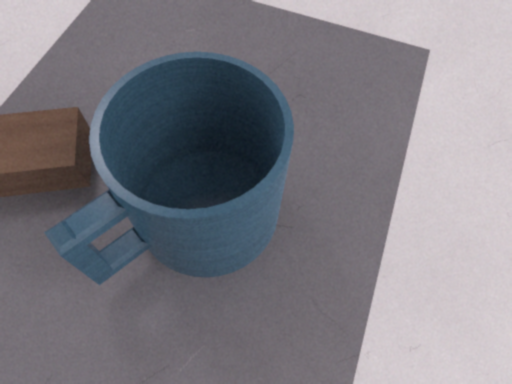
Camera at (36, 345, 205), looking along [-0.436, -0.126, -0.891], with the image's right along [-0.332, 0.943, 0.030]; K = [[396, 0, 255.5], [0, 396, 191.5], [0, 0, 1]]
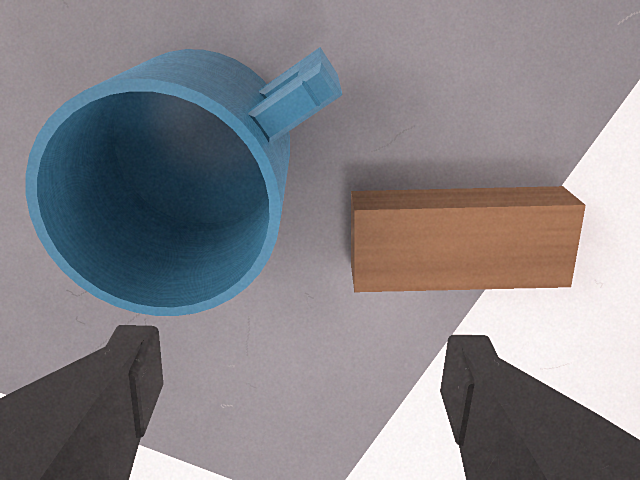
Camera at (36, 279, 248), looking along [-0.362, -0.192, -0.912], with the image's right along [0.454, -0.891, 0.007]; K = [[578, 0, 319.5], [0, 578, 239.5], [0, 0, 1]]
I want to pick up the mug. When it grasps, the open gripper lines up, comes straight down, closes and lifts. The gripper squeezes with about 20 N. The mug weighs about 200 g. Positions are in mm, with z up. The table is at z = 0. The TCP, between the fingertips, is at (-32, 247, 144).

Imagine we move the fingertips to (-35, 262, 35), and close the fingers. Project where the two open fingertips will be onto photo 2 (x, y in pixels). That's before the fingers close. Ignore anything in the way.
(194, 178) and (352, 183)

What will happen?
It's held firmly, and lifts cleanly.

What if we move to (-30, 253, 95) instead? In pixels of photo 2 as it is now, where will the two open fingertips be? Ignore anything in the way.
(189, 242) and (399, 249)

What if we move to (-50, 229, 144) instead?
(208, 440) and (469, 446)

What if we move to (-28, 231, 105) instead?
(256, 284) and (473, 290)

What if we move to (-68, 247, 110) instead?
(146, 378) and (355, 383)

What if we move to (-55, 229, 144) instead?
(201, 457) and (458, 463)

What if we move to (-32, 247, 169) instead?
(126, 441) and (471, 449)
